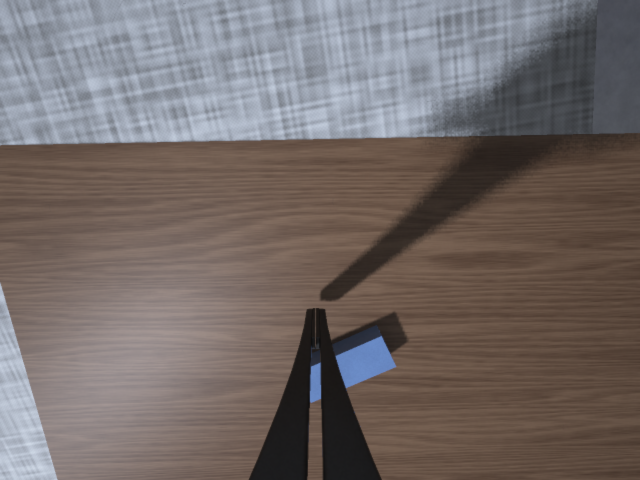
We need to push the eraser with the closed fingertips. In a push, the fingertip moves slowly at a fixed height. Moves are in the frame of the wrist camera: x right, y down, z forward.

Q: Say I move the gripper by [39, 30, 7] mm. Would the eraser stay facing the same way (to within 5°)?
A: No.

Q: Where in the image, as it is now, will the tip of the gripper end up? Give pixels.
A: [378, 358]

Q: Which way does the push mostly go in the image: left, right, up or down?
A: right

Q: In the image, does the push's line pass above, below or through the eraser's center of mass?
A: Above it

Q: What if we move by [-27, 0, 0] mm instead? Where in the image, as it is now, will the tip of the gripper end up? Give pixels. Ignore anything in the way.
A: [270, 312]

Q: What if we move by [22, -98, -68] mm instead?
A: [378, 74]
